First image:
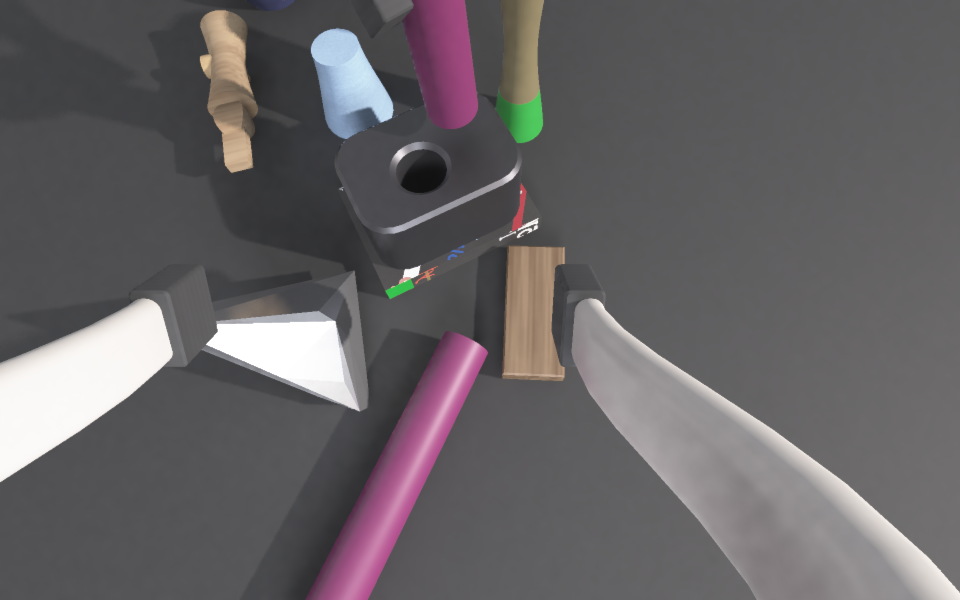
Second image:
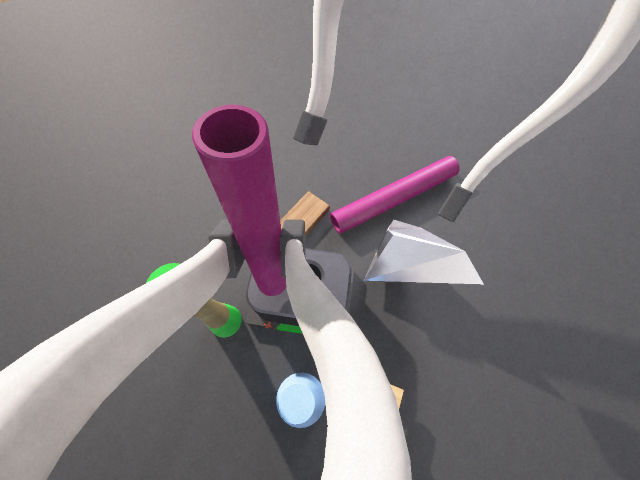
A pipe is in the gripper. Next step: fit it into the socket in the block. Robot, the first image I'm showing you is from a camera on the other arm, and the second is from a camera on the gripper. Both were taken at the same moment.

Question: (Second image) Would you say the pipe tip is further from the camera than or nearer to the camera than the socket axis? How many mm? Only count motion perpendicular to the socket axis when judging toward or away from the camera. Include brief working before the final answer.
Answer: The second image: tip at (272, 281), socket at (306, 276)
The first image: tip at (452, 106), socket at (420, 167)
Let g be the gap along the axis, d the offset away from the second image's camera, and s the offset to the right in the second image
s ≈ -18.2 mm
In the second image it looks -0.1 mm out along the axis: 0.31 g + 0.94 d + 0.16 s = -0.1
In the first image it looks 15.3 mm out along the axis: 0.57 g - 0.64 d - 0.51 s = 15.3
Solving: g = 10.2 mm, d = -0.4 mm
So: 0.4 mm nearer
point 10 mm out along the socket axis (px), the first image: (415, 148)
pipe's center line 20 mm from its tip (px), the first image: (442, 59)
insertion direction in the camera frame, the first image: [0.05, 0.35, 0.94]
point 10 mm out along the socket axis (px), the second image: (306, 270)
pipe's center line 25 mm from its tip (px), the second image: (267, 263)
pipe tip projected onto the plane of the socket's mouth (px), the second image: (275, 286)
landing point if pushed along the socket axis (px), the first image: (455, 128)
